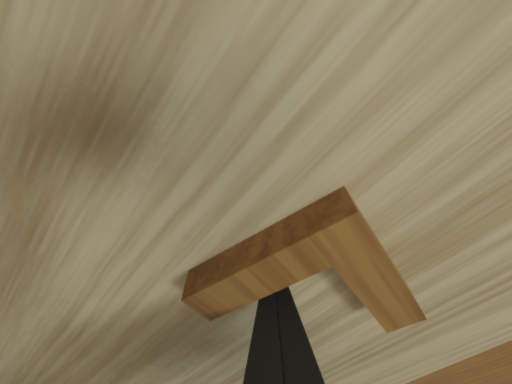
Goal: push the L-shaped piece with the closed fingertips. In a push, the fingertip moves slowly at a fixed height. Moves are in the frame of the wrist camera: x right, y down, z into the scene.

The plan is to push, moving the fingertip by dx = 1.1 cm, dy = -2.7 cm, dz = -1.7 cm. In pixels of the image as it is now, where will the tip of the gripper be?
(304, 237)

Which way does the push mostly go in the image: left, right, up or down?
up

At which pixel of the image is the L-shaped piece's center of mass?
(316, 268)

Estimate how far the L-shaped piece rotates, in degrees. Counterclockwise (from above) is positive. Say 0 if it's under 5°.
-25
